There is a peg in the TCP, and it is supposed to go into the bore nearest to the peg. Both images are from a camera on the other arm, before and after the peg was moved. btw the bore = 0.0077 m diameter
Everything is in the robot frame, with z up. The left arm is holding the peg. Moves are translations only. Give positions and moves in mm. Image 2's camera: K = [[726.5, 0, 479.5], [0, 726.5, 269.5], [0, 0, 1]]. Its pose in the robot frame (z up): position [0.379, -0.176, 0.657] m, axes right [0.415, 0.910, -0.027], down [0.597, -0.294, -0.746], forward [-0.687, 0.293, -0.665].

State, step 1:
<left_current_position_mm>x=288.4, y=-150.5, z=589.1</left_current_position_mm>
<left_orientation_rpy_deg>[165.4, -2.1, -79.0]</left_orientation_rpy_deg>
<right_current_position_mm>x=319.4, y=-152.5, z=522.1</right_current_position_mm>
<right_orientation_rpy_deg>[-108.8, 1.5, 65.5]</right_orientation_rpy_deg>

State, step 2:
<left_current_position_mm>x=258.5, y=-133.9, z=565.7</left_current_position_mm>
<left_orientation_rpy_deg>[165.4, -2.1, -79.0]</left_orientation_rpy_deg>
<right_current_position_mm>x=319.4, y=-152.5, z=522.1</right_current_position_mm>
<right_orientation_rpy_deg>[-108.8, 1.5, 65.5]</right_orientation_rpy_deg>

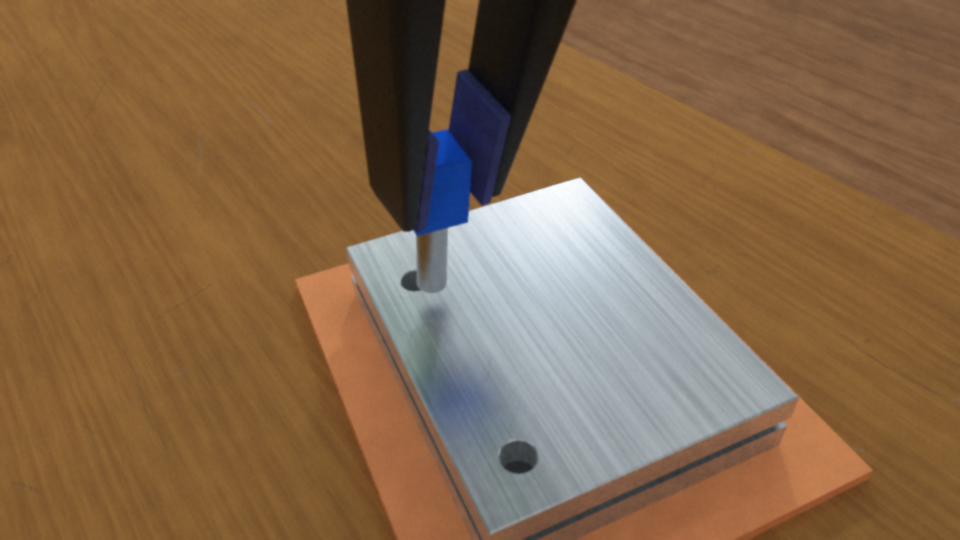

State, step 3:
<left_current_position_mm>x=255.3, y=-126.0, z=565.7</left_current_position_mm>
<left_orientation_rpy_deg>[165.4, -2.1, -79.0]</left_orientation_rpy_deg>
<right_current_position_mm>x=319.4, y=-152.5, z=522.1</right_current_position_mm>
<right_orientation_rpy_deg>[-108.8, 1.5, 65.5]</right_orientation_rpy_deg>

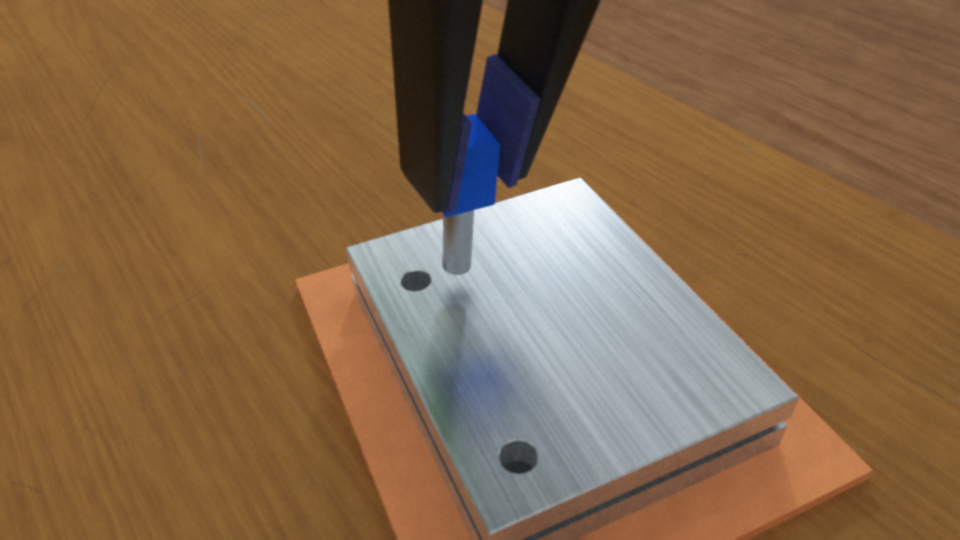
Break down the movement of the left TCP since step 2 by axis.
x=-3.2, y=7.9, z=0.0

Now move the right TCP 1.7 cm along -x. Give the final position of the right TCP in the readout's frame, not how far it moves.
x=302.4, y=-152.5, z=522.1
